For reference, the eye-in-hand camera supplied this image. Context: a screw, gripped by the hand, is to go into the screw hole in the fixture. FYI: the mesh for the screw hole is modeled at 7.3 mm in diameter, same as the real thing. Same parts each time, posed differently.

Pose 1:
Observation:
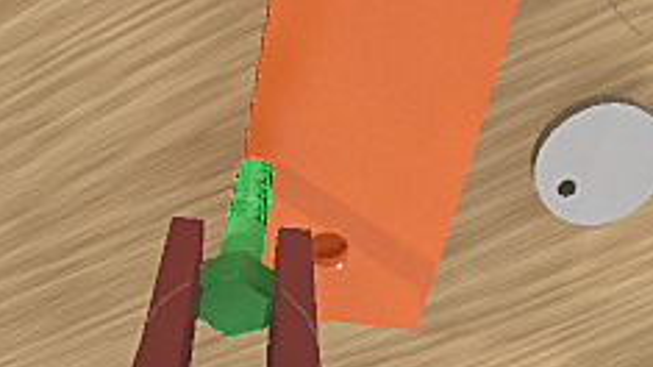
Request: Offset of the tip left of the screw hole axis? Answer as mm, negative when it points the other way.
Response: 12.1
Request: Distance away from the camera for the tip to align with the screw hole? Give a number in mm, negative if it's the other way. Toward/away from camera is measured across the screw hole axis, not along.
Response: 17.2
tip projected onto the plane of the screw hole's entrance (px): [255, 164]

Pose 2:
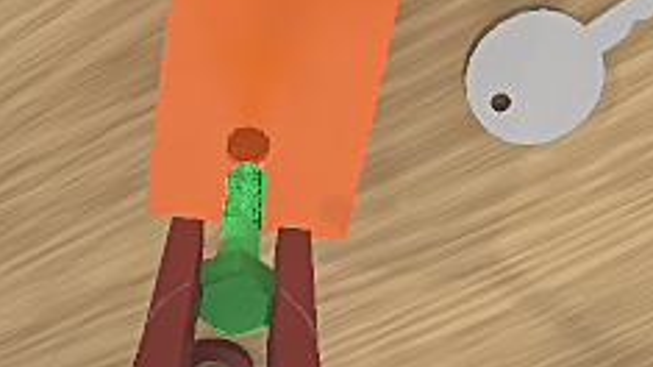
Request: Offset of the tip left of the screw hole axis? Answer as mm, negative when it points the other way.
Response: 0.0
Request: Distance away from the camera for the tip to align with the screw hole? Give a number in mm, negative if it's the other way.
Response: 0.0
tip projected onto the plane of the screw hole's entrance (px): [248, 148]

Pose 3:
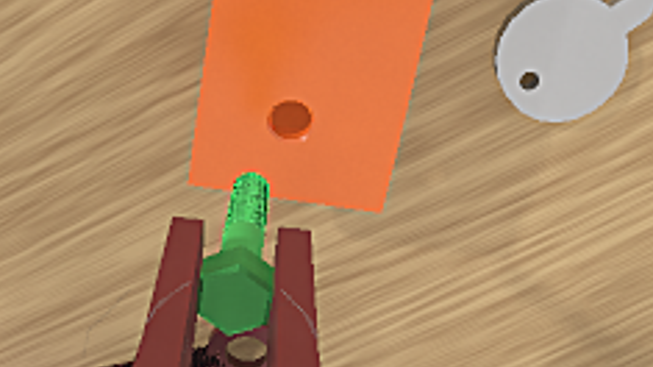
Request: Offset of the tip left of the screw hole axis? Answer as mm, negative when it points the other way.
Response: 6.1
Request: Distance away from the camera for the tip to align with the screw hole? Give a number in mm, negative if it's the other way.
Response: -4.2
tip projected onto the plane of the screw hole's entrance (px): [255, 142]

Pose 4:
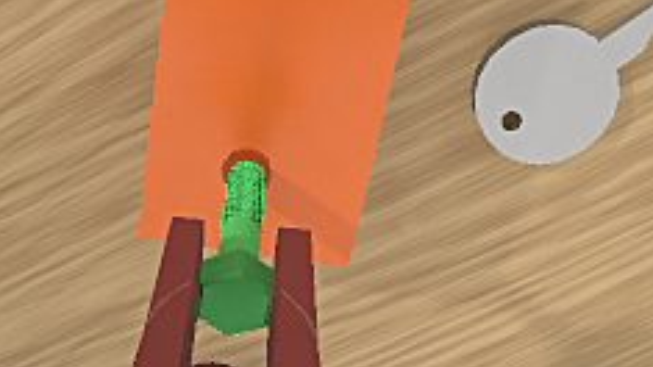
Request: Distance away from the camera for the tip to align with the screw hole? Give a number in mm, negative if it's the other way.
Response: 0.1
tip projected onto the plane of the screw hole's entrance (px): [247, 171]

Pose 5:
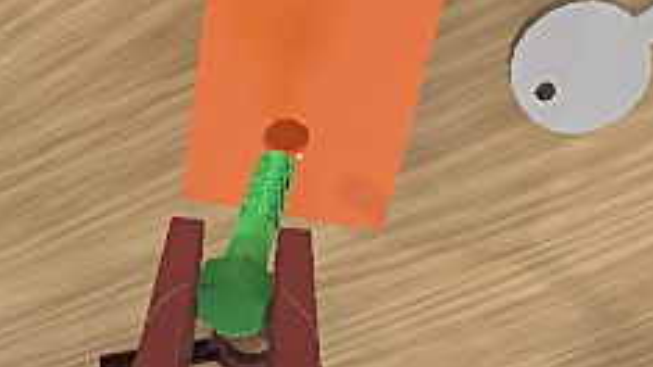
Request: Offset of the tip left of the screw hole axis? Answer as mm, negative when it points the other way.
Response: 1.3
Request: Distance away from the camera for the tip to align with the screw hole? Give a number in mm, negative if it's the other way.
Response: 0.6
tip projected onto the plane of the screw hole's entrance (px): [280, 136]

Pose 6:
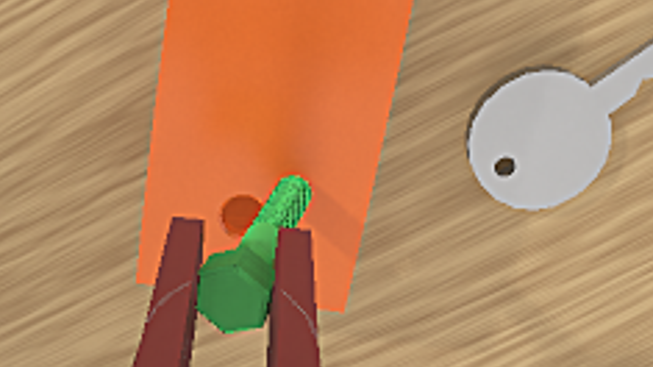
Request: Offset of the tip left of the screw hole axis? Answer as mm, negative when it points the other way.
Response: -7.9
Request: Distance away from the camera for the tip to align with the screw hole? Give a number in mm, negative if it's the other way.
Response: 5.3
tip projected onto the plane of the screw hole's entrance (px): [294, 189]

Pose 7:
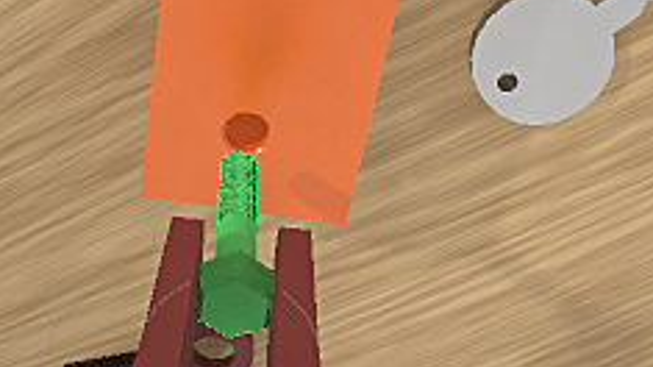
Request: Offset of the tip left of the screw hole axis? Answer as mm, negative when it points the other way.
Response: 0.6
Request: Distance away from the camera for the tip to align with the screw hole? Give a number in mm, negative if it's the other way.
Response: -1.7
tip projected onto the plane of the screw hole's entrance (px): [242, 142]

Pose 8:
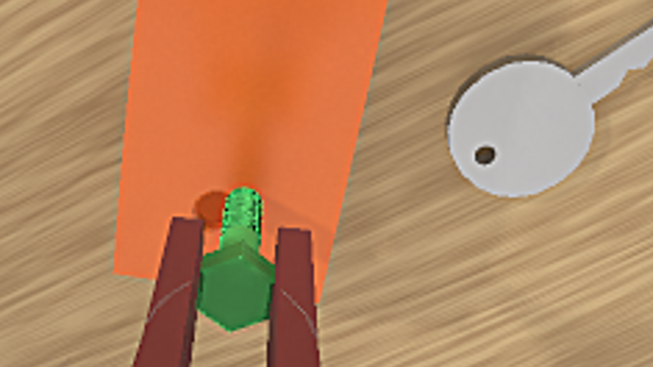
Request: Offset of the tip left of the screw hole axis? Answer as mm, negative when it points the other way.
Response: -4.0
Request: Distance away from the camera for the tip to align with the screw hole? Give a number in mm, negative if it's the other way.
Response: 2.7
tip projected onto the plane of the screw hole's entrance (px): [244, 201]
